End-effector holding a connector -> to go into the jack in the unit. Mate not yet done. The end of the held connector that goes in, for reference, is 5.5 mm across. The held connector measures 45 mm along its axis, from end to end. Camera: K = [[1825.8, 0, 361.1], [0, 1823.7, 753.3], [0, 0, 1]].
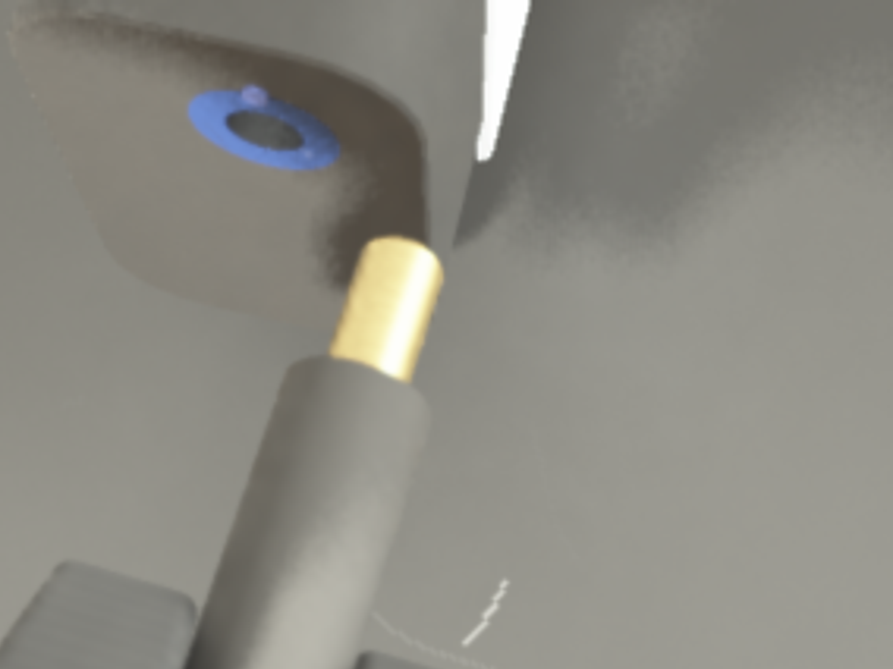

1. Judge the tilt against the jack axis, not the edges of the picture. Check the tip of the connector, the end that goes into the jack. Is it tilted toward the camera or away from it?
Away from it

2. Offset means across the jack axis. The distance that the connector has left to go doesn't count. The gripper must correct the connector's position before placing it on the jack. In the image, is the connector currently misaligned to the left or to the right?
To the right

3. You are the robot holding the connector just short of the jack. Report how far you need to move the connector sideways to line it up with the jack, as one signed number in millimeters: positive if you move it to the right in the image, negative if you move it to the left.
-11.6 mm

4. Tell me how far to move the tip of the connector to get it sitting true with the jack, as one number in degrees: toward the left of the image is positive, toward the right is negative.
4°

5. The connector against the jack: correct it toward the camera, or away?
away
